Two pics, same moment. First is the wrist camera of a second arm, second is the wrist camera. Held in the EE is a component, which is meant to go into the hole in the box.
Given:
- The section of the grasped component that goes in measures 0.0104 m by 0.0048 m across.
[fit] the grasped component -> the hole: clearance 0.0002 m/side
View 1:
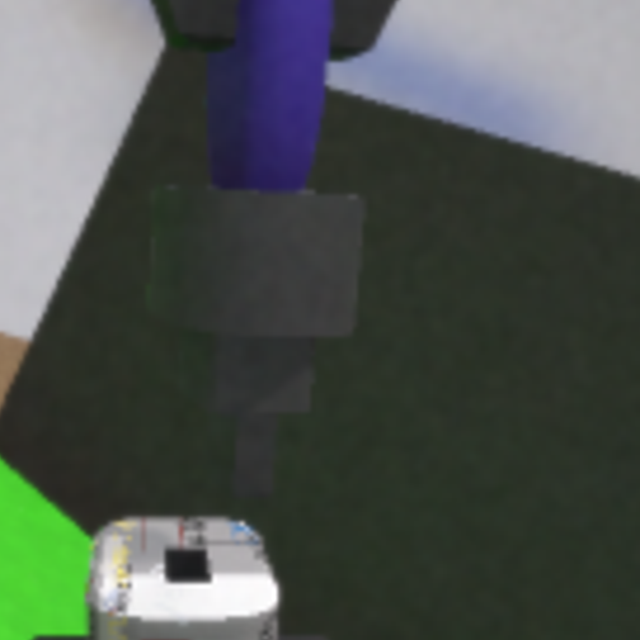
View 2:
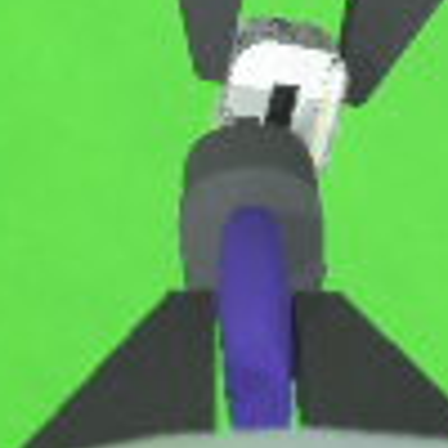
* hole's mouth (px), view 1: x=186, y=564
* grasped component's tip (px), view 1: x=235, y=485
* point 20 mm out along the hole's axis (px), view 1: x=188, y=397
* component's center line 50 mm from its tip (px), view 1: x=265, y=50
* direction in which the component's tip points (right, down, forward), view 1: [-0.05, 0.98, 0.18]
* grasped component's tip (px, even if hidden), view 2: x=248, y=142
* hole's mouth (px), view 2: x=280, y=110
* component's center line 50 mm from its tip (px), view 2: x=255, y=316
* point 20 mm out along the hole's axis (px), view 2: x=292, y=161
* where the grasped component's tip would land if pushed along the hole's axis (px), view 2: x=245, y=121
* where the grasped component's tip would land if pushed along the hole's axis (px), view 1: x=234, y=553
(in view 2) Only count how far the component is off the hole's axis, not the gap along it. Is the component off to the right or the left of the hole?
It's off to the left.
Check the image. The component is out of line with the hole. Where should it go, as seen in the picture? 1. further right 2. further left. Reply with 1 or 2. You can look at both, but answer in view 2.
1
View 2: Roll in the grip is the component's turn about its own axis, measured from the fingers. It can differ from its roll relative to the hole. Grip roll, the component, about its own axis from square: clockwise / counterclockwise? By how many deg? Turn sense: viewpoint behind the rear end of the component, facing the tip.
counterclockwise, 4.5°
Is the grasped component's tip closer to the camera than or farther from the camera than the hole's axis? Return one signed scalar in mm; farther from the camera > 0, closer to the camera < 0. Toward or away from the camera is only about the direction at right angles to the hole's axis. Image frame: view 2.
1.0
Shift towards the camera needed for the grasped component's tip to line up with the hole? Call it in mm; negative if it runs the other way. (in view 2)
1.0
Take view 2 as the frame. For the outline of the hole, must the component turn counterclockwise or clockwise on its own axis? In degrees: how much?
clockwise, 15.6°
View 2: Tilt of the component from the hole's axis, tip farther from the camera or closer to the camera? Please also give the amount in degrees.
farther, 1.2°
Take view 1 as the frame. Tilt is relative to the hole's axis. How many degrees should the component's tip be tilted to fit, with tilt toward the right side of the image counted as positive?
2.8°
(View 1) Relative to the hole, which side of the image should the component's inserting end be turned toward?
Right
